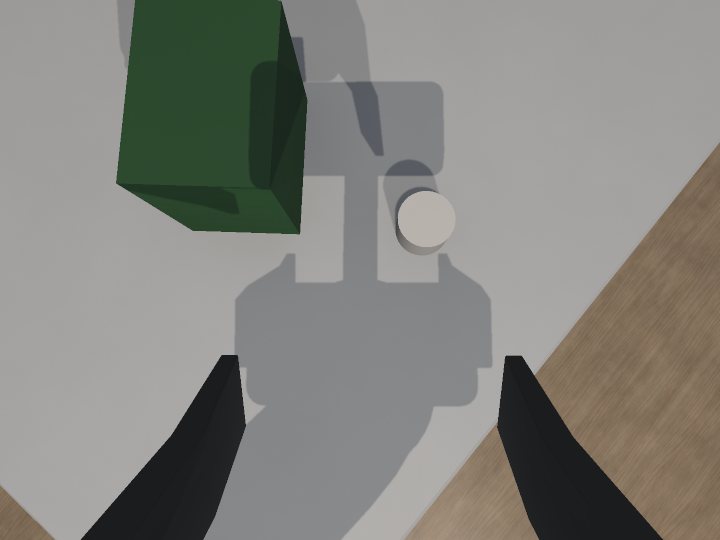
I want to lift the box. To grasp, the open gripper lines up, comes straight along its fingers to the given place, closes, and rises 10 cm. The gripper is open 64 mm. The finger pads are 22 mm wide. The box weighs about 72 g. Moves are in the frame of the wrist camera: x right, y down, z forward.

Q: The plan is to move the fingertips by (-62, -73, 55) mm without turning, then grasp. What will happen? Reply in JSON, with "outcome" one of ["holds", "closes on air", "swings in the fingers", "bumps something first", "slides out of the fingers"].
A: {"outcome": "holds"}
